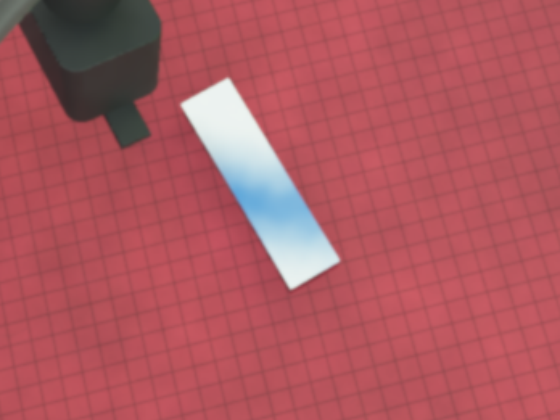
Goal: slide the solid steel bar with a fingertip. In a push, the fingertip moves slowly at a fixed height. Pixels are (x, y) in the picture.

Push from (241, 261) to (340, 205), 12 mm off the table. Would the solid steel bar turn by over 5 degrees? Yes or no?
Yes
